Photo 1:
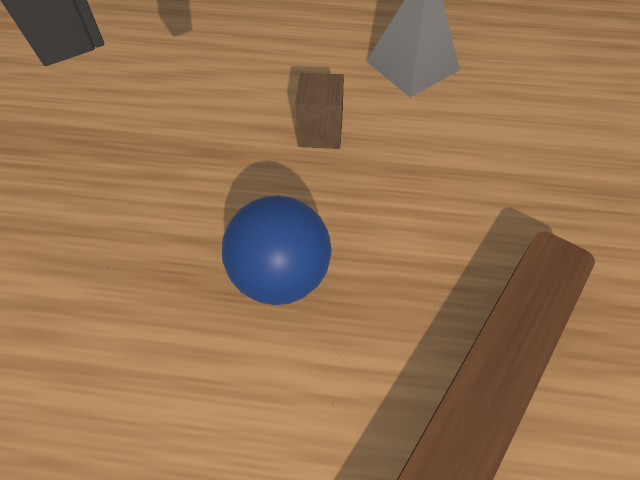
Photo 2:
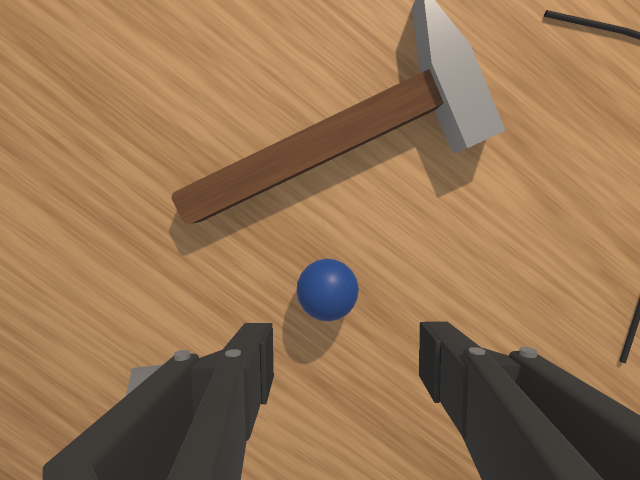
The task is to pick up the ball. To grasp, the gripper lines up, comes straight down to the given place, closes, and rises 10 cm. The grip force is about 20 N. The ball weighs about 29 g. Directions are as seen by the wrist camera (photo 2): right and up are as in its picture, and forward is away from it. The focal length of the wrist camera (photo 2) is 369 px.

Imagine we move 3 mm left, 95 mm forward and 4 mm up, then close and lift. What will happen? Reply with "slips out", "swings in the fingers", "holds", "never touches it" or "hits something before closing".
never touches it
